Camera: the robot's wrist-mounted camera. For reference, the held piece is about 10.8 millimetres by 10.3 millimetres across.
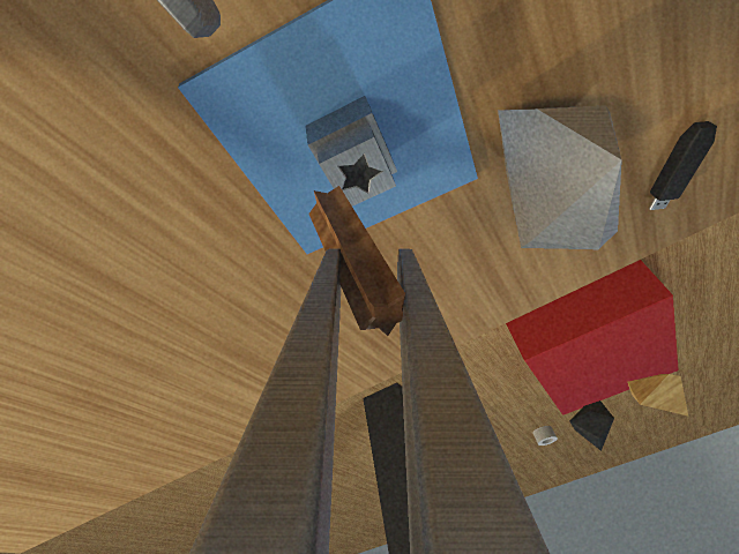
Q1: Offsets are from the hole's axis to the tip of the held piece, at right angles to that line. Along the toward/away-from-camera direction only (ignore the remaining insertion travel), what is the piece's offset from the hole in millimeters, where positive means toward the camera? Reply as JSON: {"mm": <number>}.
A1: {"mm": 7.4}

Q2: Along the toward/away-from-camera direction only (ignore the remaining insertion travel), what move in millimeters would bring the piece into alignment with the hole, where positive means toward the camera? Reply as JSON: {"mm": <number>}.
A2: {"mm": -7.4}

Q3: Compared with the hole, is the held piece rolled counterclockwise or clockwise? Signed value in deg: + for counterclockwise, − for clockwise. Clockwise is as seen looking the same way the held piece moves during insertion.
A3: -23

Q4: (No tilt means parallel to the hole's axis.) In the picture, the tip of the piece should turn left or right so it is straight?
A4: right

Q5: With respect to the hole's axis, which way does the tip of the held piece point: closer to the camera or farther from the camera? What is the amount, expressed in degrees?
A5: farther, 3 degrees

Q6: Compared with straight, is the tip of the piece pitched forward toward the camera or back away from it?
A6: The tip is pitched back away from the camera.

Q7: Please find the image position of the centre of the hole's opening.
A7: x=359, y=175

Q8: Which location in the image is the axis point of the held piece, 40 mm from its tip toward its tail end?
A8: x=381, y=304

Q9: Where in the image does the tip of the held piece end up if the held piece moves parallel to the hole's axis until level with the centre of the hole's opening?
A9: x=321, y=161

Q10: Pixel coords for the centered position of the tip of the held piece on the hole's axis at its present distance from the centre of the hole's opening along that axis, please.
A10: x=370, y=217

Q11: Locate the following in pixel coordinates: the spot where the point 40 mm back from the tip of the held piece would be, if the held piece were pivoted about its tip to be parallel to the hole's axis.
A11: x=346, y=323

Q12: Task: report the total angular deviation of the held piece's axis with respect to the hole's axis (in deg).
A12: 11 degrees
